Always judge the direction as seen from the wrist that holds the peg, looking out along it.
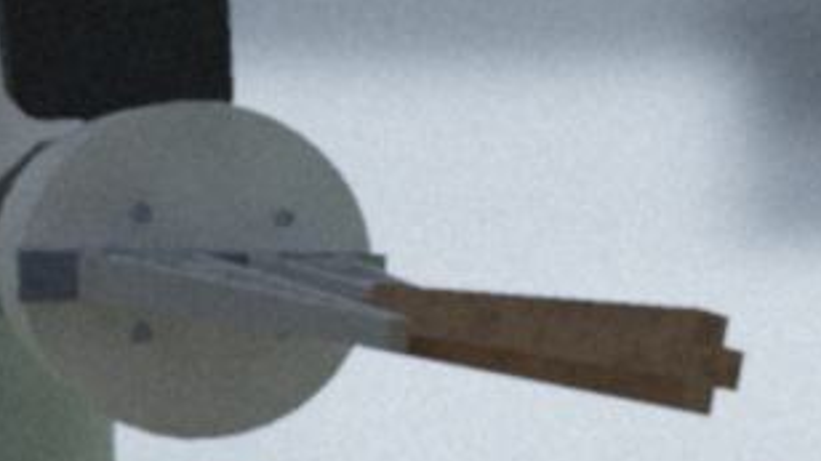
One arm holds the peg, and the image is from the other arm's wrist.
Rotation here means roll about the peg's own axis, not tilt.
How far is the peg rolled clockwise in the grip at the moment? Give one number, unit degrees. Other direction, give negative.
-13
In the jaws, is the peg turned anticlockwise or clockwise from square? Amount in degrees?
13° anticlockwise
